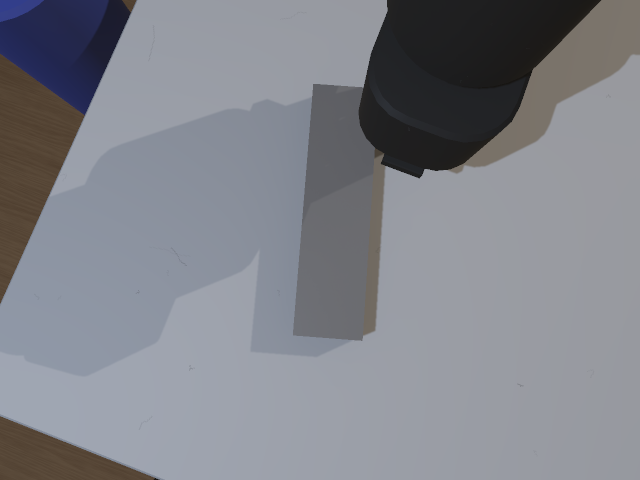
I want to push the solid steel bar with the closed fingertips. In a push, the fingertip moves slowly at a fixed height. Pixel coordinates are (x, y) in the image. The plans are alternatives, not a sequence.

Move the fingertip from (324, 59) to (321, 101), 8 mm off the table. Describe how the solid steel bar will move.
It slides along with almost no turn.

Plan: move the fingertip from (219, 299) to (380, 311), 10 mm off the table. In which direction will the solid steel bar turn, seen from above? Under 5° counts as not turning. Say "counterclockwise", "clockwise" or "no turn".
counterclockwise

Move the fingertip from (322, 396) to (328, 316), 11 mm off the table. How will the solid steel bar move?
It slides along with almost no turn.
